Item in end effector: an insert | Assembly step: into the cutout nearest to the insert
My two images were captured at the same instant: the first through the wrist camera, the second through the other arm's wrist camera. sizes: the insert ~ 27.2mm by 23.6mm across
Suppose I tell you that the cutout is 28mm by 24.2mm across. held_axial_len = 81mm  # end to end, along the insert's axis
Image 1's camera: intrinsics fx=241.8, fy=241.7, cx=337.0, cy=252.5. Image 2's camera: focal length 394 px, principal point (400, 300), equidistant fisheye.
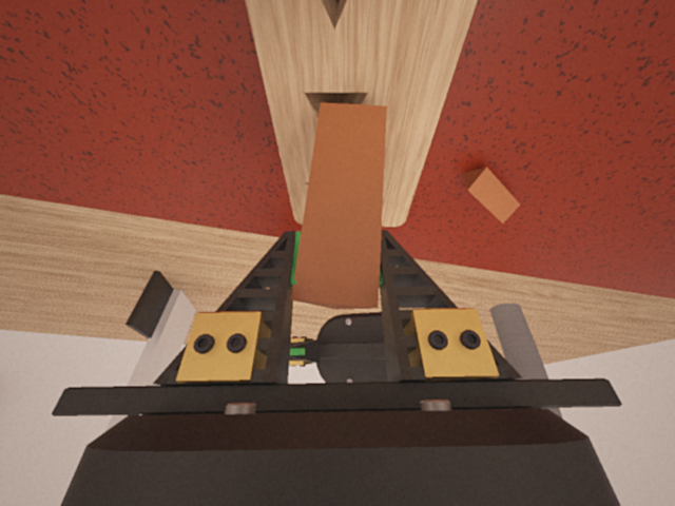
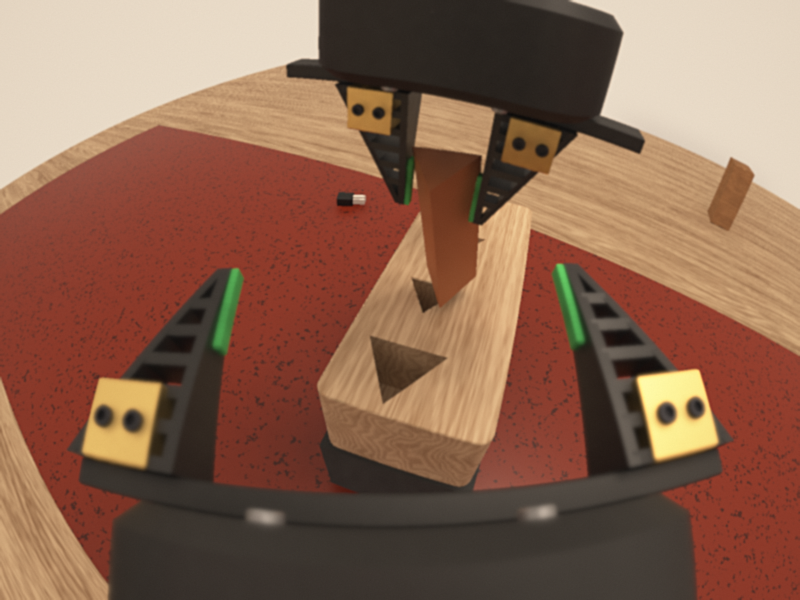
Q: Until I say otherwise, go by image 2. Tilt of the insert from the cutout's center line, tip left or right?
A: Right
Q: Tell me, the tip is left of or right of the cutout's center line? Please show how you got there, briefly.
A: Tip at (447, 283), cutout at (431, 292)
Gap along the axis ≈ 8.5 mm
Pushed straight in, it lands at (445, 295)
Its miss has a component of 14.5 px right
Scale that way ≈ 1.85 px/mm
Offset = 14.5 / 1.85 = 7.8 mm
Final answer: Right
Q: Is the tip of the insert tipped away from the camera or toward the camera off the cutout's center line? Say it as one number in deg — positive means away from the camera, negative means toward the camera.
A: 17
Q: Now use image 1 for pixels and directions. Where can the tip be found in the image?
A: (352, 120)
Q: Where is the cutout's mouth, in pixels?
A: (335, 112)
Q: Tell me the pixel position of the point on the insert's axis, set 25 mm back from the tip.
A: (348, 168)
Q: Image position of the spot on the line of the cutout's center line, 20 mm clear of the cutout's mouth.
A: (334, 136)
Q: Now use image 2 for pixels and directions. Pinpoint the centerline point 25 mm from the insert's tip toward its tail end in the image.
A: (446, 254)
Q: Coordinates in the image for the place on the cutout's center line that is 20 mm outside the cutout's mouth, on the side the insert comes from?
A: (435, 263)
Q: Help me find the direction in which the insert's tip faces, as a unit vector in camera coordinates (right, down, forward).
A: [0.12, 0.51, 0.85]
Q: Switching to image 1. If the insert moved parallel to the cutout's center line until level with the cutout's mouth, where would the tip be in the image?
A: (352, 110)
